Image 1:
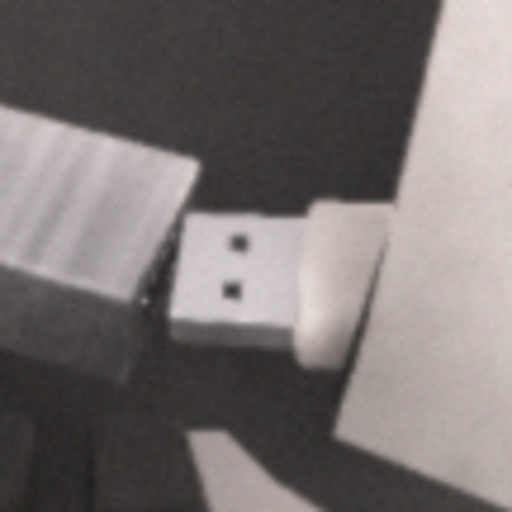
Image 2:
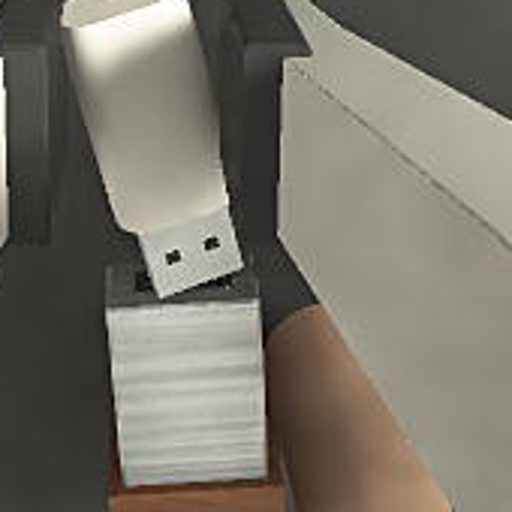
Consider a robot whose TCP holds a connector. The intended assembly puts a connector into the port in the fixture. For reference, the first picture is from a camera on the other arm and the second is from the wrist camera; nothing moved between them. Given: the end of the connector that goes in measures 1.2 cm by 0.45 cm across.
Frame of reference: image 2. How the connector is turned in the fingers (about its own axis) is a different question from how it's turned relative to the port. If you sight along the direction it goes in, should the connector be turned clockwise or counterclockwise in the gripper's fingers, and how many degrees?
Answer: Clockwise, 14 degrees

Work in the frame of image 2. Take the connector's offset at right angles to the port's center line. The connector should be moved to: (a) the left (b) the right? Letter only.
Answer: a

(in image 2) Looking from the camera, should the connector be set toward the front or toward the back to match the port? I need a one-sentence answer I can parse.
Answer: It should be set toward the back.

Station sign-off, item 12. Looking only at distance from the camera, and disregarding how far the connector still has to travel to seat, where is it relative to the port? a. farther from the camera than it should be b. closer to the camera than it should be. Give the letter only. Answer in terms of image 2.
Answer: b

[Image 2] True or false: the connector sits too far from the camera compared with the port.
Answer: False

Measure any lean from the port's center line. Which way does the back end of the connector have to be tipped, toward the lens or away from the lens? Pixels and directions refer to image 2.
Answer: Away from the lens

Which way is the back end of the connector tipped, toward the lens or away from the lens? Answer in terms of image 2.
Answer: Toward the lens

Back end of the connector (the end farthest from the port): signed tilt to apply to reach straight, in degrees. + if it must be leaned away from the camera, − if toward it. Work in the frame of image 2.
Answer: 9°

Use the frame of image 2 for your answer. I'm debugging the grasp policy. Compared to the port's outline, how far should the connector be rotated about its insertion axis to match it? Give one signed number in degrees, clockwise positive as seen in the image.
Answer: 13°

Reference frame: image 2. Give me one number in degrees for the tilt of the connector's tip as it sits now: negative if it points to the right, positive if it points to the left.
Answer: -10°

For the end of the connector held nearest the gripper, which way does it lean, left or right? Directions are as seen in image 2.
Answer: left
